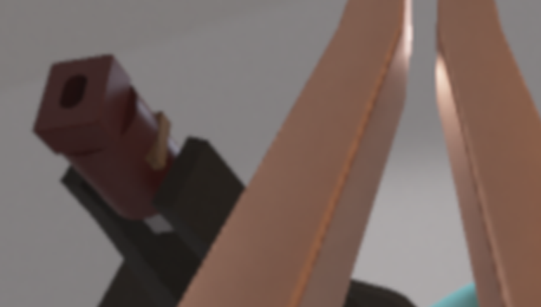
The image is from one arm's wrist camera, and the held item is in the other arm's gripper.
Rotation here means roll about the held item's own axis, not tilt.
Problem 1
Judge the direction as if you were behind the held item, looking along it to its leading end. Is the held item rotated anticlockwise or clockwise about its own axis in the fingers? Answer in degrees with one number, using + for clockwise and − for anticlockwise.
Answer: 22
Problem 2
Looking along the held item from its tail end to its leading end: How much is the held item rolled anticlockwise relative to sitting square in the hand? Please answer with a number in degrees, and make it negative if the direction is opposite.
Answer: -22
